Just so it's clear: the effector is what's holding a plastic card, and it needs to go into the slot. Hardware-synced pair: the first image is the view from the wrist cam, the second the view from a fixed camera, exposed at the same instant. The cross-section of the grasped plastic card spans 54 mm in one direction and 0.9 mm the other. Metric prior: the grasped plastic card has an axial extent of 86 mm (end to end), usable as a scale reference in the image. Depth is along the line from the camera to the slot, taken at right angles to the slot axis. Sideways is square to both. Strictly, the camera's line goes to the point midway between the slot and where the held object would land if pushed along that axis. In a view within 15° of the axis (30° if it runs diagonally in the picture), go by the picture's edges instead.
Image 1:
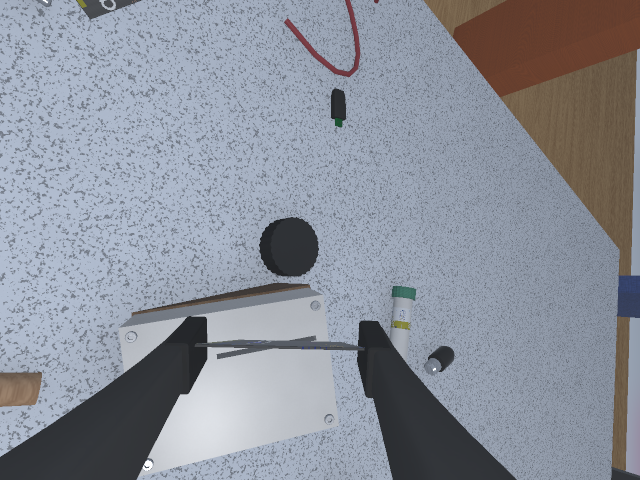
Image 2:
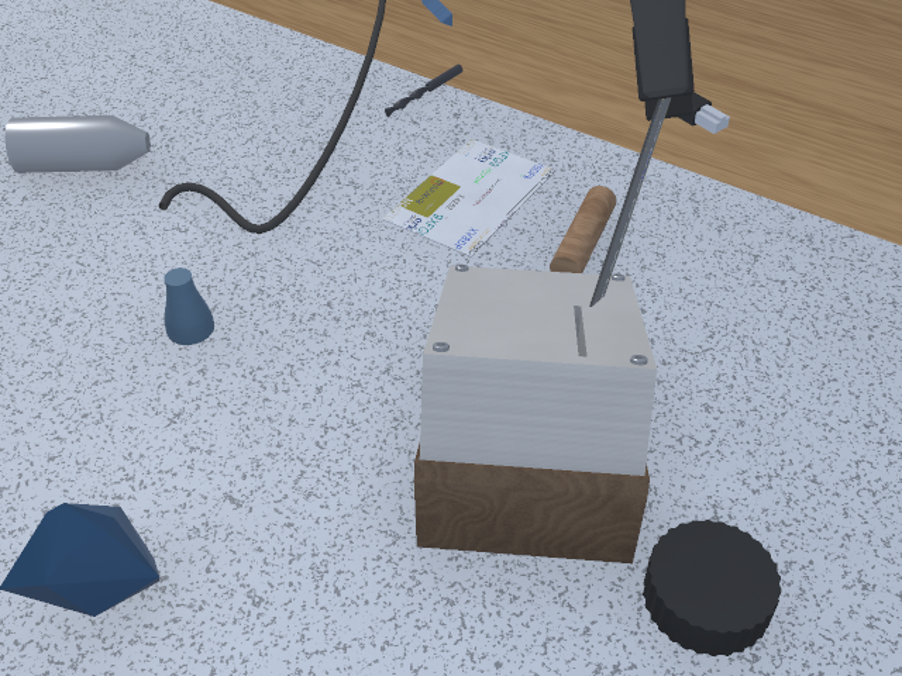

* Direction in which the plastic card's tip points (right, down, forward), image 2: [-0.29, 0.94, 0.17]
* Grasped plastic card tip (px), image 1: (290, 341)
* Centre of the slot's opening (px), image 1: (268, 346)
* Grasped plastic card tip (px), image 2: (597, 301)
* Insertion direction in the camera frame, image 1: [-0.25, 0.01, 0.97]

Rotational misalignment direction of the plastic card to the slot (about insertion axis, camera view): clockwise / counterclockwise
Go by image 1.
clockwise

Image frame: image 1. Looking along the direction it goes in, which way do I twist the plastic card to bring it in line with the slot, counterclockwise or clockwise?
Twist it 10° counterclockwise.
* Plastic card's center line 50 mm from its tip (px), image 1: (285, 344)
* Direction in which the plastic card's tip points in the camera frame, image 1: [-0.04, 0.23, 0.97]
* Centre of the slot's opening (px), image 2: (579, 329)

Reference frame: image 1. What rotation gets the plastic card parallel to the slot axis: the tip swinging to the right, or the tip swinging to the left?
Left

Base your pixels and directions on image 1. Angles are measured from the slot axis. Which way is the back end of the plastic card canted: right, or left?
It's canted left.
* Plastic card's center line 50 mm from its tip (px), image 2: (643, 162)
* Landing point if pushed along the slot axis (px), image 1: (285, 335)
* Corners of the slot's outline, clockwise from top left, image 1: (216, 354), (315, 335), (316, 340), (217, 359)

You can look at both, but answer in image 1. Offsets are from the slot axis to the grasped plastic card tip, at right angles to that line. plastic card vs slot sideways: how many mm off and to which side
11 mm, right
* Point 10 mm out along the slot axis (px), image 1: (270, 351)

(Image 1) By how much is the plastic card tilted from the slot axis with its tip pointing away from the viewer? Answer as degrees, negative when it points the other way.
+17
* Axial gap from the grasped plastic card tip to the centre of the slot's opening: 14 mm
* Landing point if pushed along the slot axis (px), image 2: (593, 340)

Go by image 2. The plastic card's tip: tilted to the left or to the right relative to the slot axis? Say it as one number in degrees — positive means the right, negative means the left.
-13

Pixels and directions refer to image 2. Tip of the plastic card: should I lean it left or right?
Right.
